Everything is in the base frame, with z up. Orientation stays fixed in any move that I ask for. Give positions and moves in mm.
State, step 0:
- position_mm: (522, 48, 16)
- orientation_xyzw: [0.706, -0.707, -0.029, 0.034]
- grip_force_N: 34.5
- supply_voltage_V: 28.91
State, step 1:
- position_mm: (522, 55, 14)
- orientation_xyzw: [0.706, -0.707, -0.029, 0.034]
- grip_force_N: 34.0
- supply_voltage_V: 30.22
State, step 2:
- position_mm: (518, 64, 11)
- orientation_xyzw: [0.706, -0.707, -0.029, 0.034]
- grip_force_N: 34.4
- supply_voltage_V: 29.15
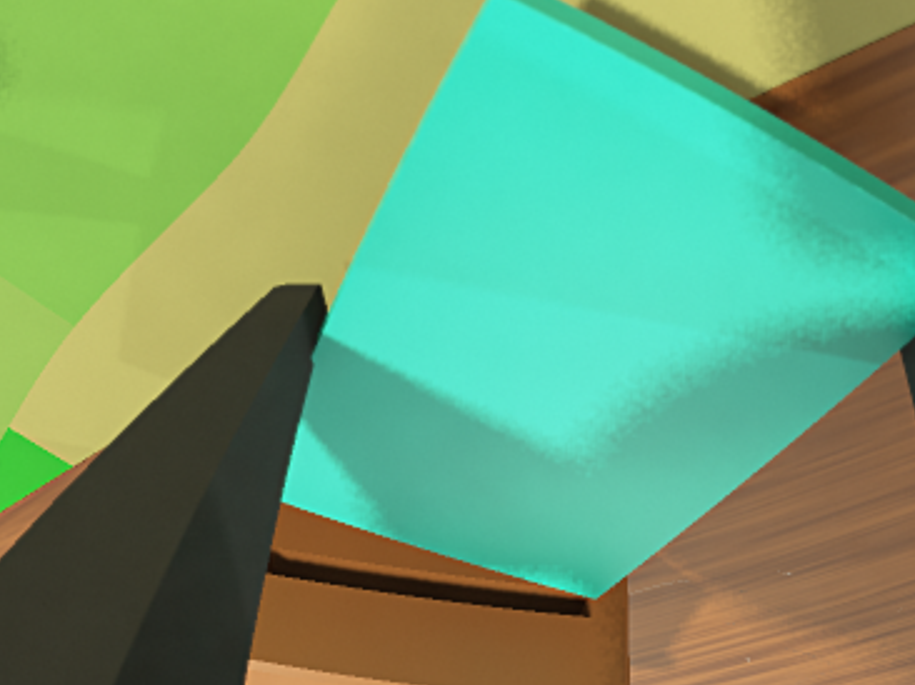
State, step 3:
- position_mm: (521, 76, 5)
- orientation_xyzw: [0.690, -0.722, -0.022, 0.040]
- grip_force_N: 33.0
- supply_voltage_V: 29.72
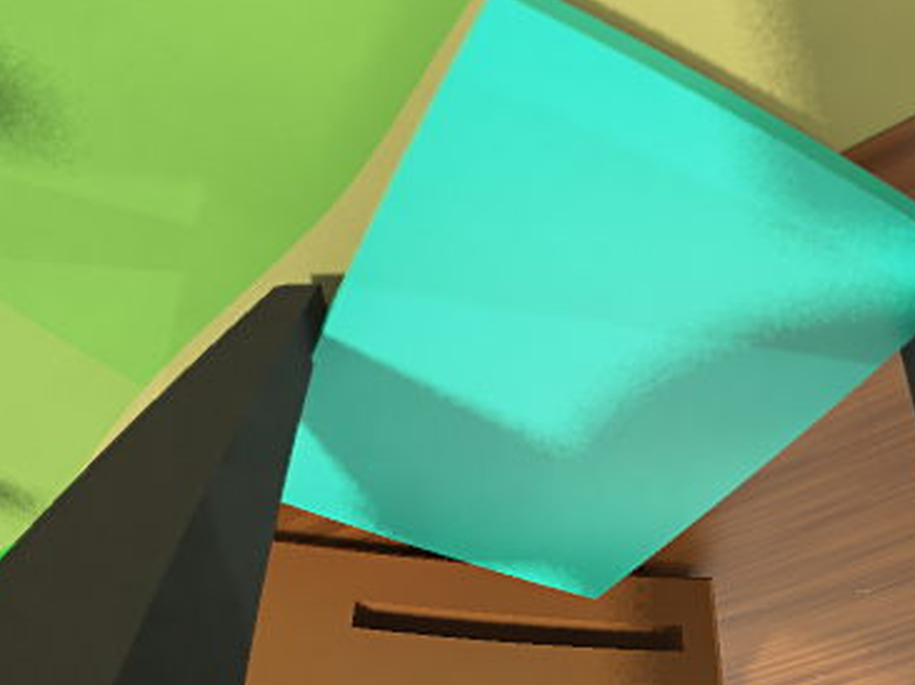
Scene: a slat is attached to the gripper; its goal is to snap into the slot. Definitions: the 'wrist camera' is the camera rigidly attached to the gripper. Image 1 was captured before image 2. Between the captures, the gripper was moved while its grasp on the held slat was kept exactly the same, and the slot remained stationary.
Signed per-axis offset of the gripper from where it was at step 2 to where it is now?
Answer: (3, 12, -6)
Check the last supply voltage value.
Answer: 29.72 V
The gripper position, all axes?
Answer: (521, 76, 5)
